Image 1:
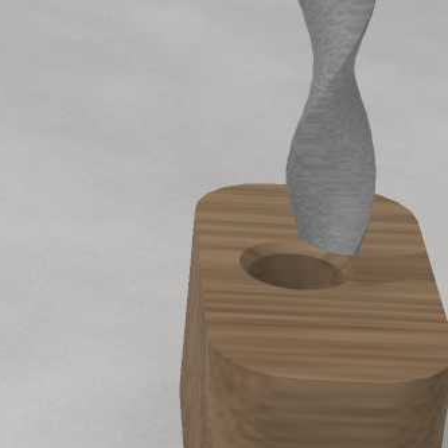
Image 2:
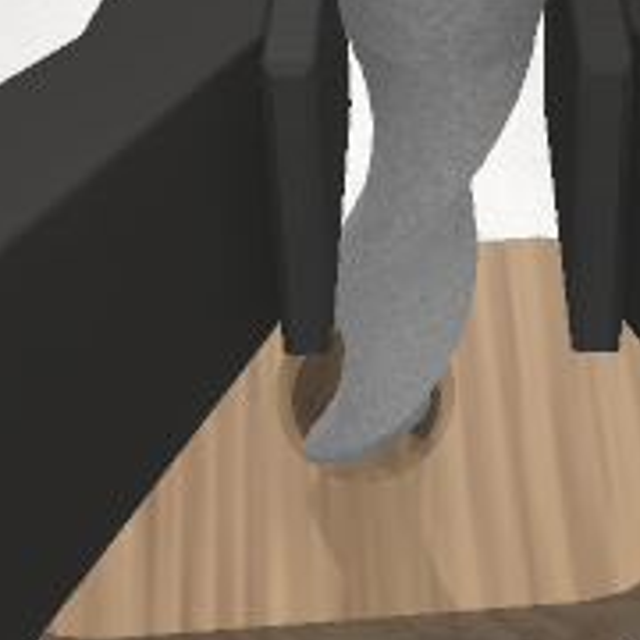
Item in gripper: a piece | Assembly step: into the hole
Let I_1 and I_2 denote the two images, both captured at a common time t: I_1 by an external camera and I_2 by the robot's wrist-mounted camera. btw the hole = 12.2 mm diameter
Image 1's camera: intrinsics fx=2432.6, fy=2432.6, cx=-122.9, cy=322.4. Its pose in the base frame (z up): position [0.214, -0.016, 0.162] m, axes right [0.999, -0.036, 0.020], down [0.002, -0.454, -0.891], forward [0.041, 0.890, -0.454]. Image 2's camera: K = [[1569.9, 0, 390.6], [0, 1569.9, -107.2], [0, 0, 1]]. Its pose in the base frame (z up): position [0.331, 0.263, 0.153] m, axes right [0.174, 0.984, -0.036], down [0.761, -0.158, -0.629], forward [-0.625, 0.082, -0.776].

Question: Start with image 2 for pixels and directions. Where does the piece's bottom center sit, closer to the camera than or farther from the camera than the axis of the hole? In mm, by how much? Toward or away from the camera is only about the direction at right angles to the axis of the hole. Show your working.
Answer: Image 2: bottom at (368, 420), hole at (365, 390)
Image 1: bottom at (328, 242), hole at (296, 265)
Let g be the gap along the axis, d the offset away from image 2's camera, and s the offset to the right in image 2
s ≈ -0.1 mm
In image 2 it looks -2.3 mm out along the axis: 0.37 g + 0.93 d = -2.3
In image 1 it looks 3.3 mm out along the axis: 0.91 g - 0.08 d + 0.41 s = 3.3
Solving: g = 3.3 mm, d = -3.8 mm
Final answer: 3.8 mm closer
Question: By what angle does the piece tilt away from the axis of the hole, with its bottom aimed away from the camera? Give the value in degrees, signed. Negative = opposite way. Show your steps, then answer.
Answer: Bottom at (368, 420)
50 mm back along its center line: (433, 24)
If it were straight, that would be at (323, 77)
The difference has a component of 43.4 px farther from the camera
At about 15.41 px/mm, that's 43.4 / 15.41 = 2.8 mm
Its upper end leans asin(2.8 / 50) = 3° that way, so its bottom points closer to the camera
Final answer: -3
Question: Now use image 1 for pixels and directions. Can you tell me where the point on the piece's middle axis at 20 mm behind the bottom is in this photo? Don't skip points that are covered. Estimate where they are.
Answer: (333, 91)
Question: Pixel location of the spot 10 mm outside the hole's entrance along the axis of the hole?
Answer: (304, 194)
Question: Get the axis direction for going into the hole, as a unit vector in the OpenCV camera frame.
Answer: [-0.02, 0.89, 0.45]
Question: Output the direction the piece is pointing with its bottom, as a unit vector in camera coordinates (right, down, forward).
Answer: [0.04, 0.94, 0.34]
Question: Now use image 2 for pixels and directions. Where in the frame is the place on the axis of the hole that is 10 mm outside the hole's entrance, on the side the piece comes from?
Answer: (358, 340)
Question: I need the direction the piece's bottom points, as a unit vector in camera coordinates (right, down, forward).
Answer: [-0.08, 0.68, 0.73]
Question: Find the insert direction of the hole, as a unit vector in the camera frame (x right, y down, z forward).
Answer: [0.04, 0.63, 0.78]
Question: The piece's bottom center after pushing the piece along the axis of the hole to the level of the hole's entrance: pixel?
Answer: (370, 436)
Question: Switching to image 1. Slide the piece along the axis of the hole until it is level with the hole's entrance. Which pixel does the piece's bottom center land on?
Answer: (326, 265)
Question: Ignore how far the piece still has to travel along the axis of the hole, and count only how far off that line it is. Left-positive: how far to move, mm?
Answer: 3.7 mm
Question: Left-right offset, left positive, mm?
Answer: -3.7 mm
